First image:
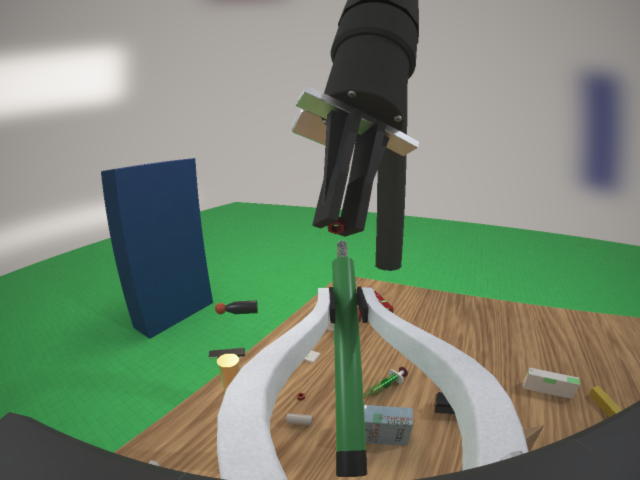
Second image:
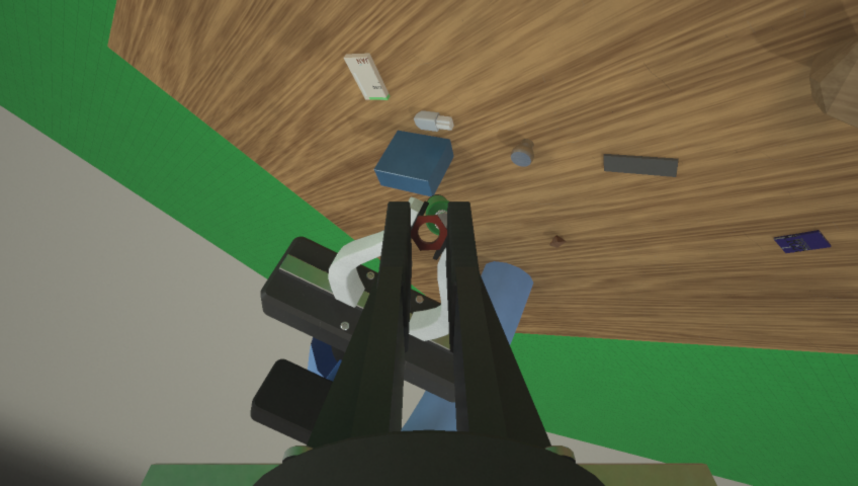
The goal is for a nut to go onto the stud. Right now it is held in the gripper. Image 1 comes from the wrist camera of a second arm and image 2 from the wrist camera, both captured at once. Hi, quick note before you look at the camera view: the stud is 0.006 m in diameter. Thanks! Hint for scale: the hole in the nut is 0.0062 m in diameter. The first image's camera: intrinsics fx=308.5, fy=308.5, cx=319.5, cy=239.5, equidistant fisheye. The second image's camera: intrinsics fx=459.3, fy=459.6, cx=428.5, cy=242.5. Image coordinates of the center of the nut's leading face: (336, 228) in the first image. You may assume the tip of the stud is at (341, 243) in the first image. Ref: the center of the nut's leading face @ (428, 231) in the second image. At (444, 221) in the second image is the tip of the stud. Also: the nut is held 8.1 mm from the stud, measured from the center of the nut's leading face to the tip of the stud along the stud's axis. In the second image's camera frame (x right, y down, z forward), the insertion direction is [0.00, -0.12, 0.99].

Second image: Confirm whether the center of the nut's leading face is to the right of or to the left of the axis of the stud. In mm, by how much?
left, 4.7 mm
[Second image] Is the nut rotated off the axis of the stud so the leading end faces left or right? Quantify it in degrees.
0 deg
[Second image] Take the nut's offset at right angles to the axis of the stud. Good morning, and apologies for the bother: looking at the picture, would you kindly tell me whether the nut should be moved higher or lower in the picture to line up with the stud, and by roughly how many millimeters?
Higher, by 2.3 mm
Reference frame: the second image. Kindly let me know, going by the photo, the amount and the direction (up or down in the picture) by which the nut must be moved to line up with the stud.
Up, 2.3 mm
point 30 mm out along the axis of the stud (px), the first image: (339, 207)
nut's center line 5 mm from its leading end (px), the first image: (335, 222)
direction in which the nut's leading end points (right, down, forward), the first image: [0.00, 0.75, -0.66]
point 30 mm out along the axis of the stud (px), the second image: (448, 230)
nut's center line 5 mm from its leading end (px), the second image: (428, 233)
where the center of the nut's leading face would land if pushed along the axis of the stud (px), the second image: (428, 229)
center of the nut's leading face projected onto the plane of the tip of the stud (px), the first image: (336, 238)
